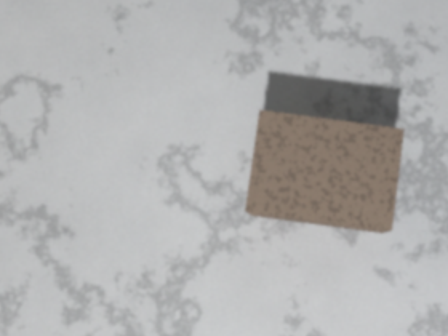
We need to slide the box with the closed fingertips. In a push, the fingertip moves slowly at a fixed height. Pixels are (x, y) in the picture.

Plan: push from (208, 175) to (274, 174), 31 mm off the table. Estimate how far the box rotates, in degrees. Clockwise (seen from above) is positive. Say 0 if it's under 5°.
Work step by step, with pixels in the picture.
In the picture, it goes mostly right.
The center of mass is at (324, 175).
The push's line passes through the center of mass.
Pushing right, through the center of mass, slides it with almost no turn.
Answer: 0
